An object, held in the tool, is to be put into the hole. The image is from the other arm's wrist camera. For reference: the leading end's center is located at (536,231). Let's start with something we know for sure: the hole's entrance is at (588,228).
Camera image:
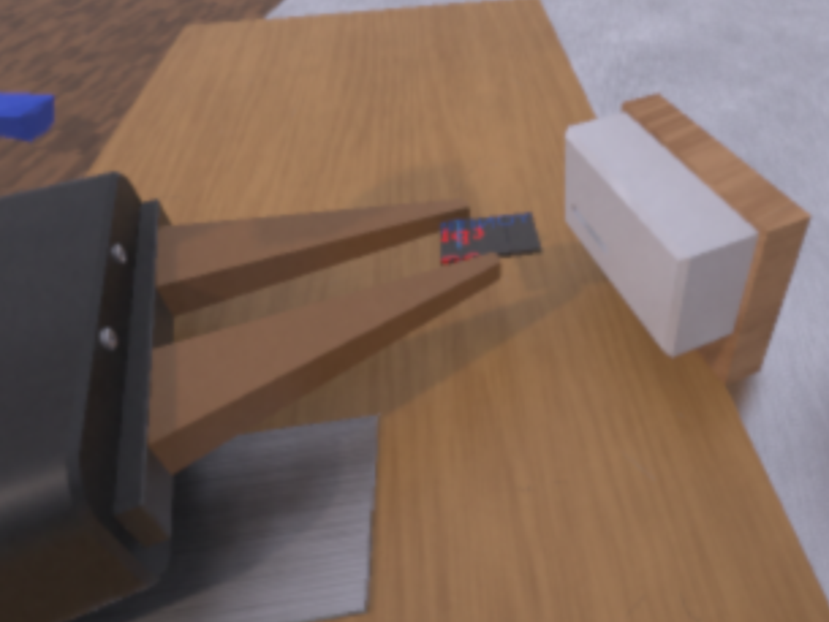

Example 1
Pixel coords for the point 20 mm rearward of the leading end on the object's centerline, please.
(476,238)
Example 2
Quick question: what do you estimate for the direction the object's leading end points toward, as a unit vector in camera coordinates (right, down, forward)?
[0.99, -0.12, 0.11]
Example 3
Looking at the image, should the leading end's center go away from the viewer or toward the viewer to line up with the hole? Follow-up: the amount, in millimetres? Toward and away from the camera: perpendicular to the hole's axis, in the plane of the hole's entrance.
Hard to tell from this view: probably between 9.0 mm toward and 2.0 mm away. I'd look again from closer, or from another side.
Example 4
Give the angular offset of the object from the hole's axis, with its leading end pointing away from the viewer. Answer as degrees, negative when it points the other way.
-11
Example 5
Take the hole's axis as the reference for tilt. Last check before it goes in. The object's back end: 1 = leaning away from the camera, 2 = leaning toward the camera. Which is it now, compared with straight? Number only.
1
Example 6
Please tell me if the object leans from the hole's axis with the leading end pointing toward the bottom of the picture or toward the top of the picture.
Down
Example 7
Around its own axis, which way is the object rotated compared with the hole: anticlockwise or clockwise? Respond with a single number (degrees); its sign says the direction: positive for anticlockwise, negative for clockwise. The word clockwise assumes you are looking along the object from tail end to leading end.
10
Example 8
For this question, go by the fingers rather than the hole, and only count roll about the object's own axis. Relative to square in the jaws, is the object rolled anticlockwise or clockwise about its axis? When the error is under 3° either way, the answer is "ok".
Anticlockwise
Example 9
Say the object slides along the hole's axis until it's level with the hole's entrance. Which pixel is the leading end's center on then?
(580,218)
